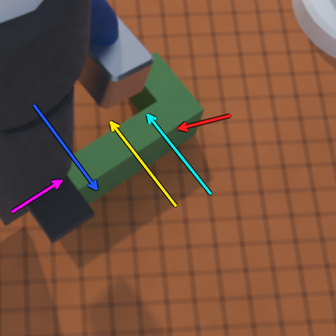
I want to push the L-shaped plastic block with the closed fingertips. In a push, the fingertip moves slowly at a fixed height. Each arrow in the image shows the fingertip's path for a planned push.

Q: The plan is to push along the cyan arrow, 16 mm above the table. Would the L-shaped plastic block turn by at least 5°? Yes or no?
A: Yes
